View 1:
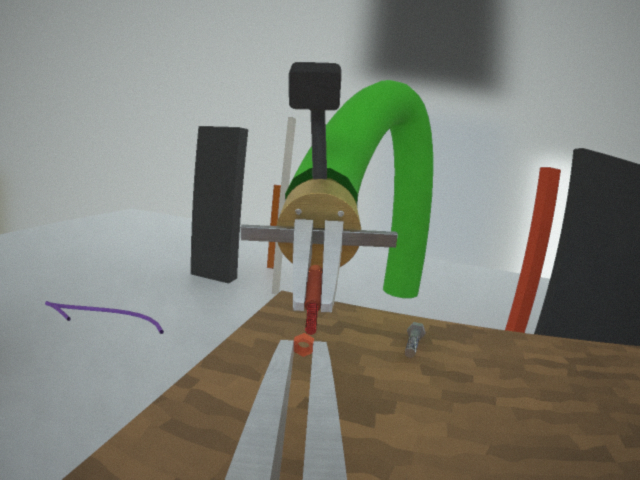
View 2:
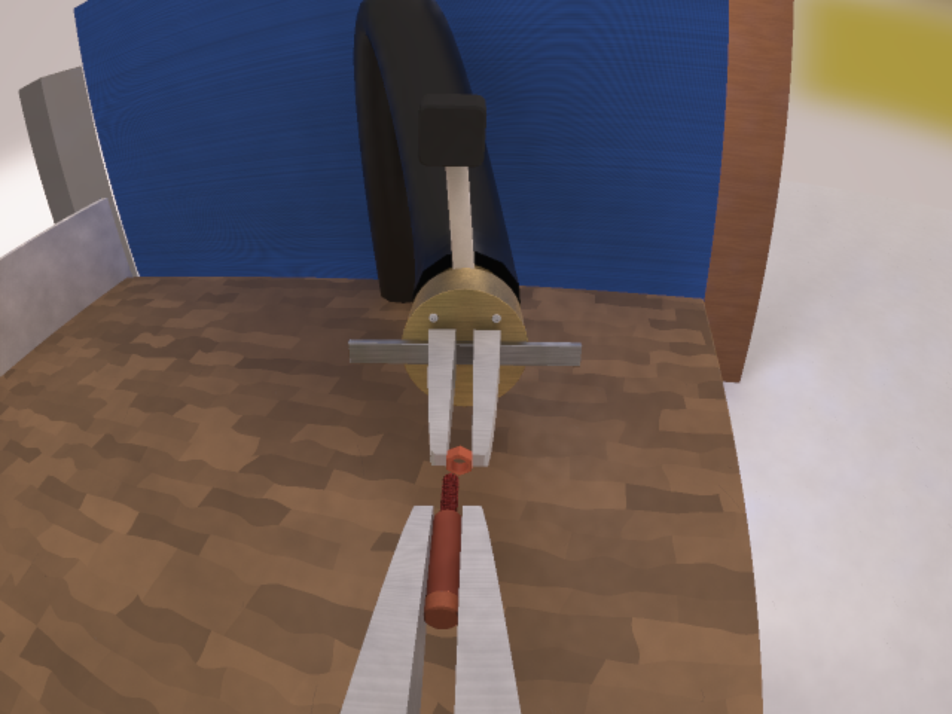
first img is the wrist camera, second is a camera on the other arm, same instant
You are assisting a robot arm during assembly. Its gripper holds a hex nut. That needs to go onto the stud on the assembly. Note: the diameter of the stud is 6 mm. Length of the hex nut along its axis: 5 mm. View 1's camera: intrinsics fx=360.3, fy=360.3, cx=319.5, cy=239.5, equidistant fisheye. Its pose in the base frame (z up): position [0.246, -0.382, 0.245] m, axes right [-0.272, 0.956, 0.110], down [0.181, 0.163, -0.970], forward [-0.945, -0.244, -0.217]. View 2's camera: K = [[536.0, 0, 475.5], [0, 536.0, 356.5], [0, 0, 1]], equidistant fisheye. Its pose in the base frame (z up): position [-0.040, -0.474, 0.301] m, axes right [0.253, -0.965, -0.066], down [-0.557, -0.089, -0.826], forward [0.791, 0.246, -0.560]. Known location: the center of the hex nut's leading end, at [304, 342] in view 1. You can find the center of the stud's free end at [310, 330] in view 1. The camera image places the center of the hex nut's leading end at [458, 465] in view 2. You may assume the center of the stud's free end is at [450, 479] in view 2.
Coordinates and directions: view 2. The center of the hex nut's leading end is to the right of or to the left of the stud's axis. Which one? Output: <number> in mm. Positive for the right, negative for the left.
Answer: 2.6
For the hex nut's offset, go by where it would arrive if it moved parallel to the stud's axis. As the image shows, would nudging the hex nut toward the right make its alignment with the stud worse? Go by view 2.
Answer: Yes
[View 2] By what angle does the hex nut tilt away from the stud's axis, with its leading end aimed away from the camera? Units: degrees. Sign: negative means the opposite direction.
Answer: 8
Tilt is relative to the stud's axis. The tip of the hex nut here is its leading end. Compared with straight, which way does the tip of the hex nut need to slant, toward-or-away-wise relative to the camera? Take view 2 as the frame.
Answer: Toward the camera
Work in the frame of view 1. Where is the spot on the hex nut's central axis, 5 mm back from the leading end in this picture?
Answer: [303, 347]
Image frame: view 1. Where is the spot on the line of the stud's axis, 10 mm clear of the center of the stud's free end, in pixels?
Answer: [309, 343]
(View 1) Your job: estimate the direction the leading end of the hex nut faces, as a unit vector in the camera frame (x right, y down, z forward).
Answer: [0.08, -0.27, 0.96]
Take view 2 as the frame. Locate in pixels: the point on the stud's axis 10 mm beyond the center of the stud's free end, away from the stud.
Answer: [451, 463]
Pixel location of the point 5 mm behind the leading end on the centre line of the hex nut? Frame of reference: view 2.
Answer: [459, 456]
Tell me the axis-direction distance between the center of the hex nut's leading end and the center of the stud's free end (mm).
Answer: 9.2 mm
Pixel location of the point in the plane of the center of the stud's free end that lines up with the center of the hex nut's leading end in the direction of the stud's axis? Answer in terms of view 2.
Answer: [458, 479]
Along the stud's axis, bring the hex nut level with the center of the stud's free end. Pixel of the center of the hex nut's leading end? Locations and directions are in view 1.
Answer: [305, 330]
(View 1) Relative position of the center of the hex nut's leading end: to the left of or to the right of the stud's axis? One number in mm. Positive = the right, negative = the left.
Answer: -2.6
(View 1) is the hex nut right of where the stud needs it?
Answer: no
